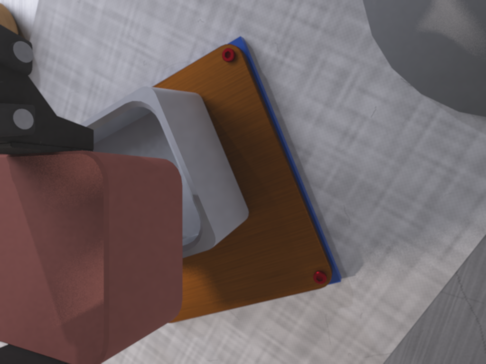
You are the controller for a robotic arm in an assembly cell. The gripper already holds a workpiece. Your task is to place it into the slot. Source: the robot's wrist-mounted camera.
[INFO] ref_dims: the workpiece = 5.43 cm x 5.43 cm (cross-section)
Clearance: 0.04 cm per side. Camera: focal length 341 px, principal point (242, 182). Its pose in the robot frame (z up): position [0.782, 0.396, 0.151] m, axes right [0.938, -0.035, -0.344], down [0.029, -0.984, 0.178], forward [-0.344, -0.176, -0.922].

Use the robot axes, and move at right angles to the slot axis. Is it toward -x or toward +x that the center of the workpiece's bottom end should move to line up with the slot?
-x
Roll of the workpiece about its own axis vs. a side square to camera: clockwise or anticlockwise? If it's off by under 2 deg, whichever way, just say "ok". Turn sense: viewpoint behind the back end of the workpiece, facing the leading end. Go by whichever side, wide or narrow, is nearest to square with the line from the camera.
Clockwise
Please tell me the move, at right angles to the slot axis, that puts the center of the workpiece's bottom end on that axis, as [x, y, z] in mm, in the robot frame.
[-8.6, 12.3, 0.0]
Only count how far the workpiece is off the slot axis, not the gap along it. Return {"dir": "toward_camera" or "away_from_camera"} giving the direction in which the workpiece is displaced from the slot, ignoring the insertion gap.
{"dir": "toward_camera"}
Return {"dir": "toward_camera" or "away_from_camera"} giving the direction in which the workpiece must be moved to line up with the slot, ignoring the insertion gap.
{"dir": "away_from_camera"}
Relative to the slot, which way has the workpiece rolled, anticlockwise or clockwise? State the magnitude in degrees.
Clockwise, 19.9 deg
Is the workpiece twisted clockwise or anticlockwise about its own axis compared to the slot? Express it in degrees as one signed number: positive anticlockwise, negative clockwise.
-19.9
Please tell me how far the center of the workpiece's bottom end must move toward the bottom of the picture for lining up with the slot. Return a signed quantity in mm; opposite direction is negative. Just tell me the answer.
-14.6
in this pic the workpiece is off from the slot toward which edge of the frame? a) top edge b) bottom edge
b
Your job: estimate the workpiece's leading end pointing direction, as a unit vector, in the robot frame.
[0.08, -0.17, -0.98]
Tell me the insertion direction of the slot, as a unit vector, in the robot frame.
[0.00, 0.00, -1.00]
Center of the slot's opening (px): (121, 193)
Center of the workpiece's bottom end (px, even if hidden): (119, 236)
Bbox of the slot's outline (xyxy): [48, 97, 205, 274]
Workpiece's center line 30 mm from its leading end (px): (38, 252)
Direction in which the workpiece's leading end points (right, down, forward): [0.42, 0.00, 0.91]
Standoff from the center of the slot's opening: 12.9 mm
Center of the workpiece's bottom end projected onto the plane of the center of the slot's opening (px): (142, 225)
